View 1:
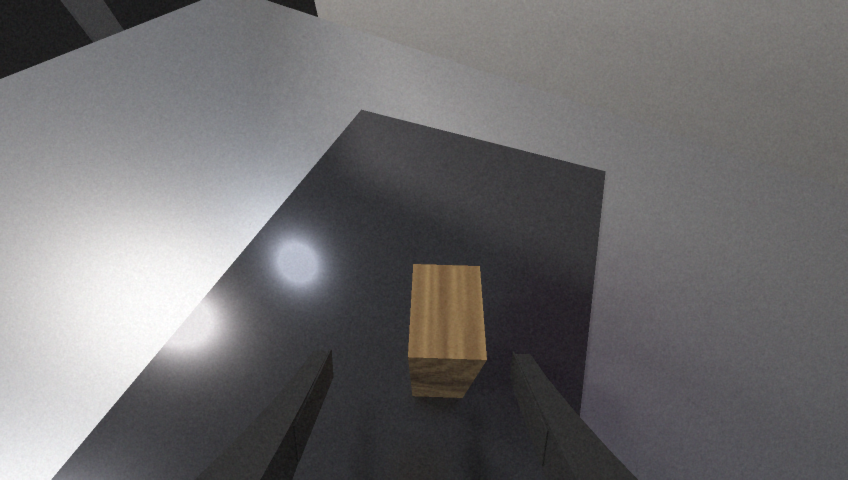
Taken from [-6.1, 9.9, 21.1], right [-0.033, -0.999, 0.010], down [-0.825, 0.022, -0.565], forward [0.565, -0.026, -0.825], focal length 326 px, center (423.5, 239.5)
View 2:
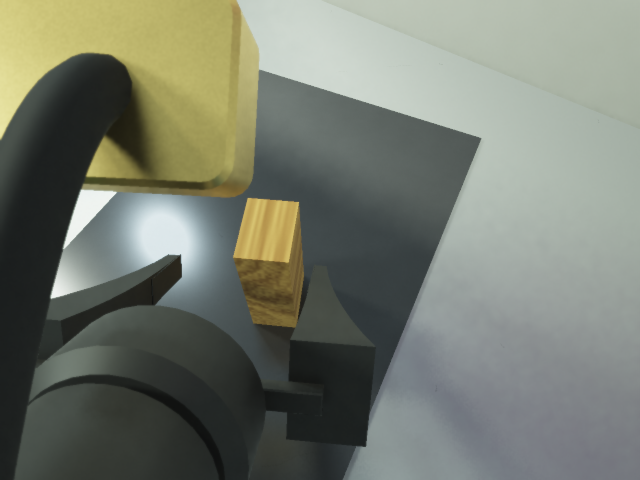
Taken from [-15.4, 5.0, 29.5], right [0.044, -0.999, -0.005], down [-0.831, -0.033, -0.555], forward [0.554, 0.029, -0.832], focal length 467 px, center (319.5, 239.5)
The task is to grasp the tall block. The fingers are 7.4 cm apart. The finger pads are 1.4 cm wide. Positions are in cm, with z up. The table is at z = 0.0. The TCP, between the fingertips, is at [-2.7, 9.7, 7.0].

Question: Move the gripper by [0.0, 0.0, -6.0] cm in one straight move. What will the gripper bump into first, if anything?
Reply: Nothing

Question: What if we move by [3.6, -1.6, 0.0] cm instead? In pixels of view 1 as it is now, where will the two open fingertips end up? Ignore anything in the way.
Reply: [376, 283] and [530, 285]

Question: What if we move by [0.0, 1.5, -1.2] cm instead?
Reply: [304, 370] and [471, 373]
